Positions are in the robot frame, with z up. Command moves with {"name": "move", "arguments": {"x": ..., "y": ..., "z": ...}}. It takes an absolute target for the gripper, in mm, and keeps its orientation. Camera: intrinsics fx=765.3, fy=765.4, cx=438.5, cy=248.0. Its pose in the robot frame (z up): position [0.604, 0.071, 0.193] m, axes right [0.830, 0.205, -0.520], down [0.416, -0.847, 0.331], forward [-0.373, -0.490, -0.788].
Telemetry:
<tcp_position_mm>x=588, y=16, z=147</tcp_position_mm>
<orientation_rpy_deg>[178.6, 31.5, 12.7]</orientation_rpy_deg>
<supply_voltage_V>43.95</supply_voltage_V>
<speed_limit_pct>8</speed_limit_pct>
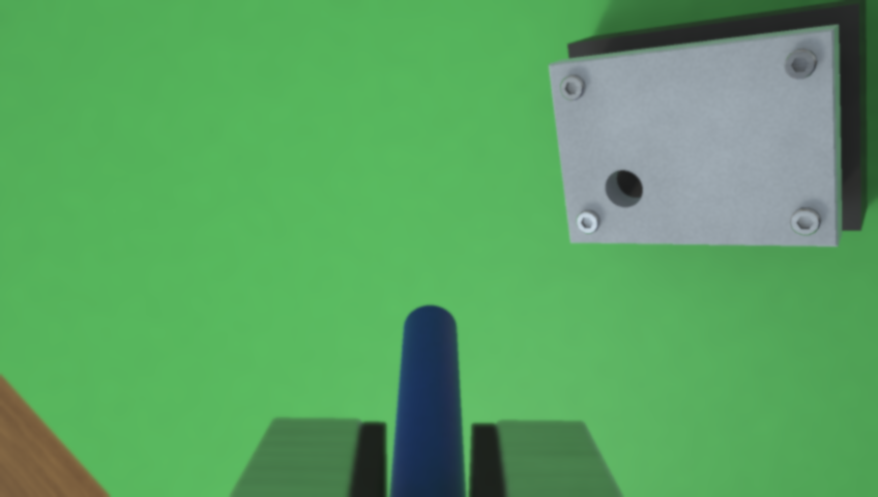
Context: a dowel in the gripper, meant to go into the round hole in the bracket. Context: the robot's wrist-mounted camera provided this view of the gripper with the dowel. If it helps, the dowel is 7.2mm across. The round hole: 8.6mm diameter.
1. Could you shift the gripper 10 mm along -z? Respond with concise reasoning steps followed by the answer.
Now at x=588, y=16, z=147
Move by x=0, y=0, z=-10
x: 588 + 0 = 588
y: 16 + 0 = 16
z: 147 - 10 = 137
Answer: {"name": "move", "arguments": {"x": 588, "y": 16, "z": 137}}
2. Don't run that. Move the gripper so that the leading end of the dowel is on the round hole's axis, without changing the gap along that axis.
{"name": "move", "arguments": {"x": 588, "y": 12, "z": 147}}
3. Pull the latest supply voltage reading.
43.95 V
